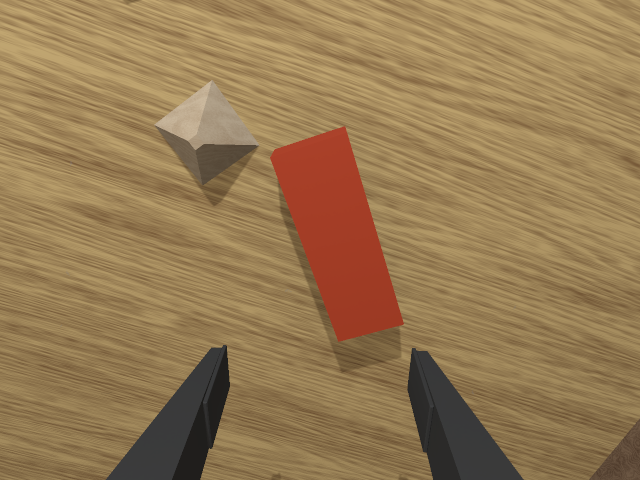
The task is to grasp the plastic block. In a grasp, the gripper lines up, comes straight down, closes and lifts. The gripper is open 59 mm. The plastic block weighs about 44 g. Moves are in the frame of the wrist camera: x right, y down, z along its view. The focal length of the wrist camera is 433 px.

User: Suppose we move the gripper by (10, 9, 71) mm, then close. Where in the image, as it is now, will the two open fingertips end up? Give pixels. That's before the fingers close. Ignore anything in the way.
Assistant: (278, 341) and (399, 343)

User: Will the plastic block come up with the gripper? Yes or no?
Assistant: No

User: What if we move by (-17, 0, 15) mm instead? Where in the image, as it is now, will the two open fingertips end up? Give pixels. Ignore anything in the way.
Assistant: (190, 353) and (353, 356)

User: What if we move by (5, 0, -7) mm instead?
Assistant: (241, 372) and (431, 375)

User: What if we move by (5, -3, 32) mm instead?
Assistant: (257, 336) and (404, 338)

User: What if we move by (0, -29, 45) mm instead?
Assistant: (250, 268) and (387, 270)
